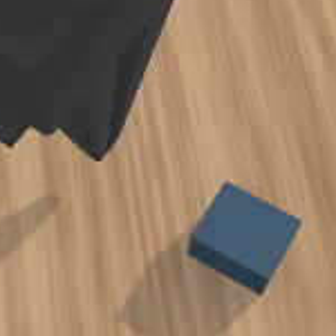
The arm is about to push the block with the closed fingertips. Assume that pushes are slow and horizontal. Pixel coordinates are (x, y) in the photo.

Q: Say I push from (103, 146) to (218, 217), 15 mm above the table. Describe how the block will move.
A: It slides along with almost no turn.
